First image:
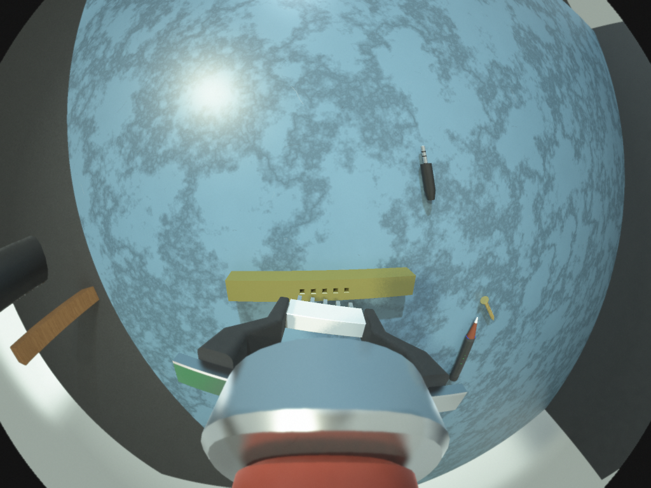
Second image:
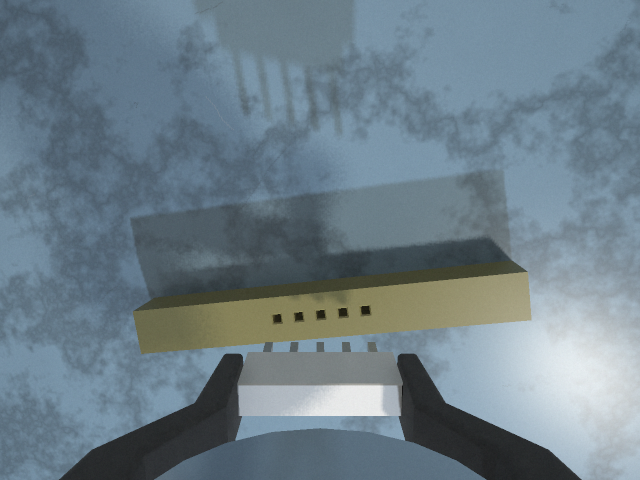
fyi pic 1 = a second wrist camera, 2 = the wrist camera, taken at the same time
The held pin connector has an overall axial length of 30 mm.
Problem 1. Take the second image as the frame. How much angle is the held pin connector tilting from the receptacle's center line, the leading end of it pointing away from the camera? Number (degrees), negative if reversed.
-1
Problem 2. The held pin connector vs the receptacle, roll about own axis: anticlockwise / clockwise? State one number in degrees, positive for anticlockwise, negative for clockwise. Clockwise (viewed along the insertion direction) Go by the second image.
-8
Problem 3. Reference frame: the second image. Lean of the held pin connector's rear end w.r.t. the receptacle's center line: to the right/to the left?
Right
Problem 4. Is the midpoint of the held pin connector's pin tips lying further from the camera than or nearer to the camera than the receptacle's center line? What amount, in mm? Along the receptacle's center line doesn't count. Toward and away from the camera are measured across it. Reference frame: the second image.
2.4 mm further
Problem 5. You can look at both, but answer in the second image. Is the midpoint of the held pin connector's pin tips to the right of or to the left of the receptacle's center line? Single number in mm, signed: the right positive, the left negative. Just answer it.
3.1
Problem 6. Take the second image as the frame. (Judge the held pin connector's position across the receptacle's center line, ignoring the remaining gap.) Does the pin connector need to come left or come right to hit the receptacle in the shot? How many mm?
Left, 3.1 mm
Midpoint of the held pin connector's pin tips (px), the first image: [325, 300]
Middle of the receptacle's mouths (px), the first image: [324, 291]
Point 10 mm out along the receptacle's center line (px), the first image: [326, 298]
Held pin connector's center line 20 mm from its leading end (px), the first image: [325, 316]
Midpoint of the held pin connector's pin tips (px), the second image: [320, 345]
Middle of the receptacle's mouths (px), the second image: [320, 314]
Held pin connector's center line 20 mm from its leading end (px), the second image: [320, 379]
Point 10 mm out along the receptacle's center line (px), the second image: [316, 324]
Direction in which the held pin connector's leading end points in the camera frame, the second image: [0.00, -0.21, 0.98]
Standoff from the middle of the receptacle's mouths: 19.5 mm
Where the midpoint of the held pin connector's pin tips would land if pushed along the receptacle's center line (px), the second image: [326, 323]
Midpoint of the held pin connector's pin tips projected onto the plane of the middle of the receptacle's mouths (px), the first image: [322, 286]
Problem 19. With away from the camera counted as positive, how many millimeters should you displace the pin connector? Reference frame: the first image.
3.7 mm
